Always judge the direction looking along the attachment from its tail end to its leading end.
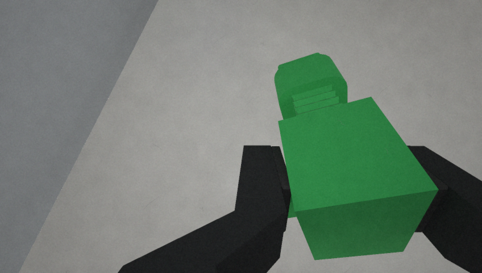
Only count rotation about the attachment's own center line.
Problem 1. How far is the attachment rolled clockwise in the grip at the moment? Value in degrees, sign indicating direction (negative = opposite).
-20
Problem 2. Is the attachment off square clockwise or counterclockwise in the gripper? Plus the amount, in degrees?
counterclockwise, 20°
